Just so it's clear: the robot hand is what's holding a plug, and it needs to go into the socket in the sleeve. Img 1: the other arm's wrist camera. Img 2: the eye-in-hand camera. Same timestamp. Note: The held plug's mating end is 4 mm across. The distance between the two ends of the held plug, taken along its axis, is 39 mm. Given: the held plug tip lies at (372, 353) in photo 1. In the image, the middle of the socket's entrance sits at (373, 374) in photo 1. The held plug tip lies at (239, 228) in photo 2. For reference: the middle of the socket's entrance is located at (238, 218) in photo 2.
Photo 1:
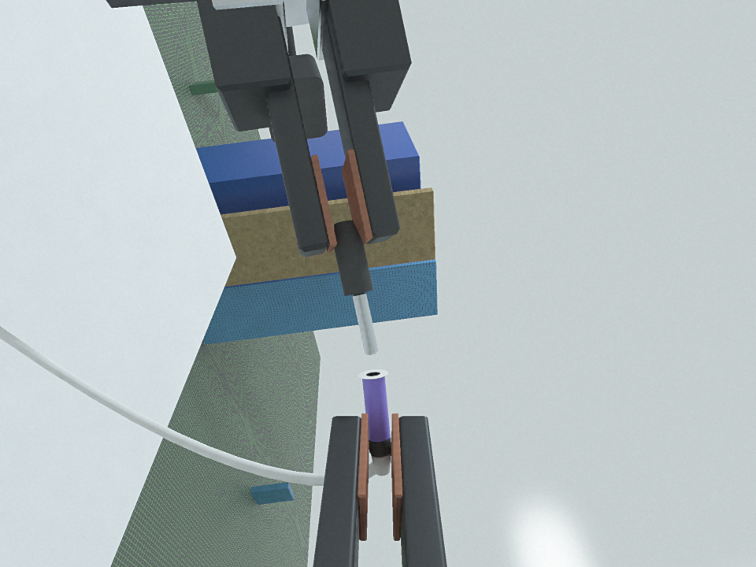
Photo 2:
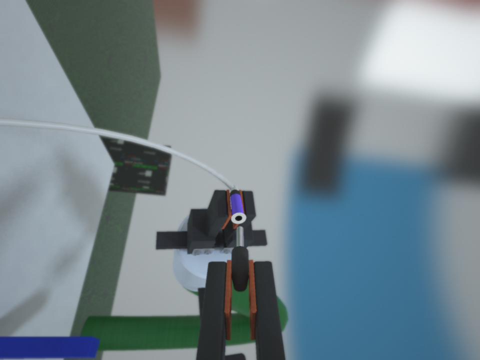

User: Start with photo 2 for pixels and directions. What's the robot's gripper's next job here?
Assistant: Swing the plug's rear end 6° right and 5° away from the camera, pivoting on its tip. Shift the plug 1.6 mm towards the camera. Then push it straight in.
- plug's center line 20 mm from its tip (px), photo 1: (357, 286)
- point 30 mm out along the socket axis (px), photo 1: (363, 272)
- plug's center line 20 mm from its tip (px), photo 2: (240, 255)
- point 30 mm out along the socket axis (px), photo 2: (245, 260)
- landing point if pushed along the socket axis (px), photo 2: (238, 220)
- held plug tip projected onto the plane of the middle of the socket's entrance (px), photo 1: (374, 375)
